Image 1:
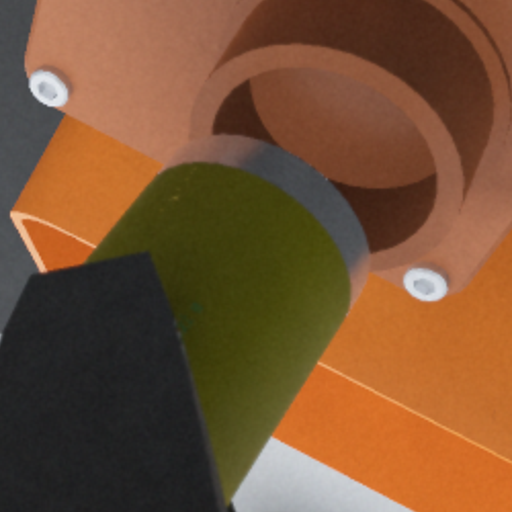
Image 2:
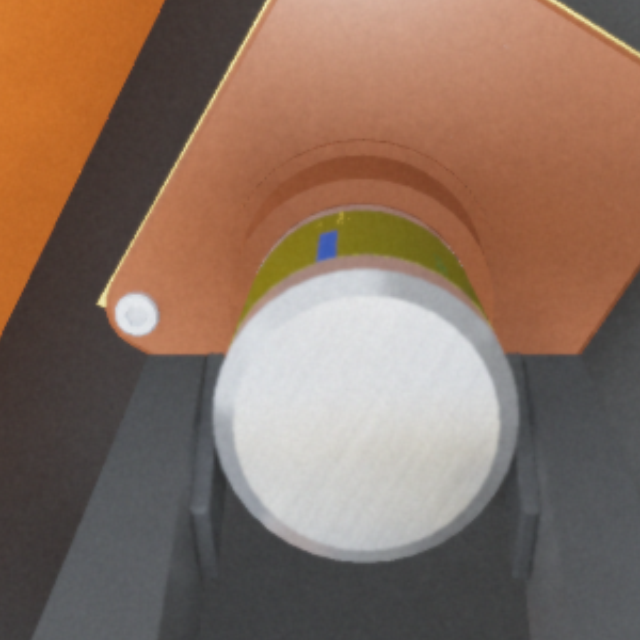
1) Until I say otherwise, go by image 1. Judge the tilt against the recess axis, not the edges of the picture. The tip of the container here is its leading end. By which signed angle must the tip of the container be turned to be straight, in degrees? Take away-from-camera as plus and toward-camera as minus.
+3°

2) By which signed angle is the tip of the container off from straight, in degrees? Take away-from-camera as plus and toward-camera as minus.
-3°

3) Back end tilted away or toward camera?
away

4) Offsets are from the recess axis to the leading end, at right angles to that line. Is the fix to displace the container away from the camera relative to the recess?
No

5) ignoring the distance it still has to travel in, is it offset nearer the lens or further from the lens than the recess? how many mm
further from the lens, 1.6 mm

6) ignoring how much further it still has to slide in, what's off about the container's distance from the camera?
it's too far

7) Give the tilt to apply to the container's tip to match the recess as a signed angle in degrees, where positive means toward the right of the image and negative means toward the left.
-6°

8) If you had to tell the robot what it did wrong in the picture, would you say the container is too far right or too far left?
I'd say it's too far left.

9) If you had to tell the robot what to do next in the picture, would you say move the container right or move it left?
I'd say move it right.
